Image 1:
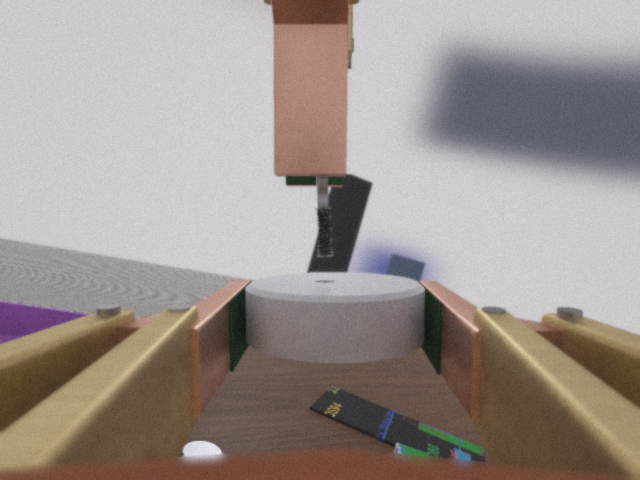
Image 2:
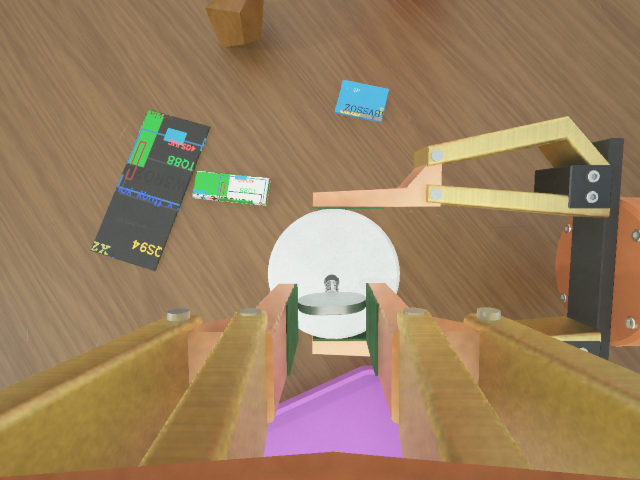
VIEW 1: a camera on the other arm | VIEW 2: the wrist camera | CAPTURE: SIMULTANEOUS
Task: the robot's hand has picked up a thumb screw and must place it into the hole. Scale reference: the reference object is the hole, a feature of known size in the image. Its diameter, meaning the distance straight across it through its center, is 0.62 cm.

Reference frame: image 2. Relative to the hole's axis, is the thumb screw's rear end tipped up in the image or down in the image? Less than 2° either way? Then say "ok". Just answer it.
down
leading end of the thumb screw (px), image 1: (325, 256)
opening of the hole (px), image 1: (325, 281)
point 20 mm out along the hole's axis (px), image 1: (325, 215)
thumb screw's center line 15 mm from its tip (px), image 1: (322, 207)
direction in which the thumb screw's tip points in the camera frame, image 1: [0.05, 1.00, 0.03]
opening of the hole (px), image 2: (331, 282)
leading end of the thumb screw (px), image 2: (331, 285)
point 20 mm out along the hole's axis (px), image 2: (331, 293)
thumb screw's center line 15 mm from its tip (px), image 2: (331, 297)
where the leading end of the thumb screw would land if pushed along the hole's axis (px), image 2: (331, 281)
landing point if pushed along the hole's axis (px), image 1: (325, 281)
